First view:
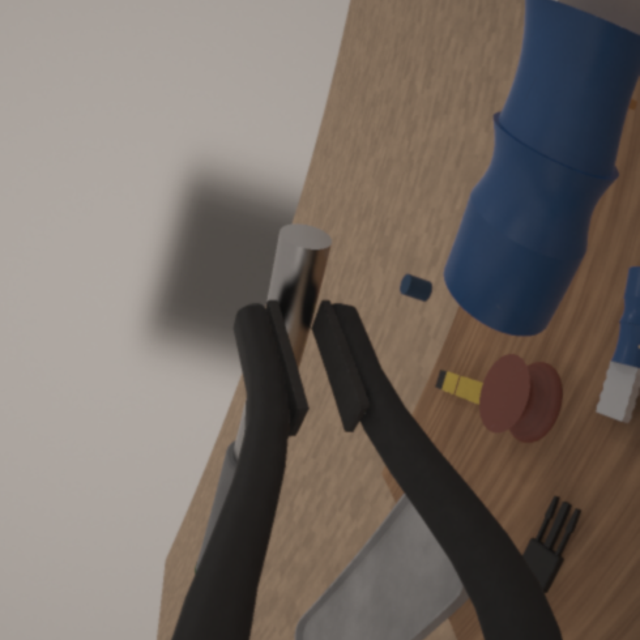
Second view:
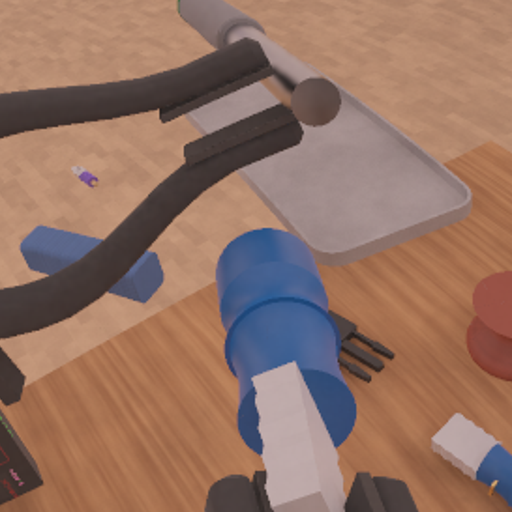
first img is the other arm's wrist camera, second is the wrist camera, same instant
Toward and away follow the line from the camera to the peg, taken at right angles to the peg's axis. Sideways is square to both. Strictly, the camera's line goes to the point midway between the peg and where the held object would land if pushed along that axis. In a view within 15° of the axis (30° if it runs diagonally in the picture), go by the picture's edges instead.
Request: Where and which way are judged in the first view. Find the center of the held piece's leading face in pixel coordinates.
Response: [497, 293]
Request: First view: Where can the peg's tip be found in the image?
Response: [305, 236]
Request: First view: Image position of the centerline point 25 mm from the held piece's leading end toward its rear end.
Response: [549, 165]
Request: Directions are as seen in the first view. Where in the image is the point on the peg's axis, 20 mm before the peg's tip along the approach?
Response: [323, 138]
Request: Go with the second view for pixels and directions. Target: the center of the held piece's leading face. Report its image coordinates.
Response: [266, 273]
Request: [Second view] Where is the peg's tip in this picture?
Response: [316, 102]
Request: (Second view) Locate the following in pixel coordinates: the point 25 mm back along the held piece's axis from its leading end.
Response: [280, 336]
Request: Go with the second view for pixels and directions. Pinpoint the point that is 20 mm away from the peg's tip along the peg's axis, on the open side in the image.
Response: [349, 132]
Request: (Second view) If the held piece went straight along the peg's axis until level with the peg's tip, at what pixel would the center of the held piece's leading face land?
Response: [261, 264]
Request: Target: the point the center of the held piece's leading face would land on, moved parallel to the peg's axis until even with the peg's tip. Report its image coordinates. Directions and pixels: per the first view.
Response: [489, 312]
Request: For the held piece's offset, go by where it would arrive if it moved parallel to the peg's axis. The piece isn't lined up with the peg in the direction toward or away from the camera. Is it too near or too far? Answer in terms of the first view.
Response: Too near
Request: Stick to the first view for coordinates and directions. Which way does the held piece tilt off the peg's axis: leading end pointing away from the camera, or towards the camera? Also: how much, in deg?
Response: 6.6° away
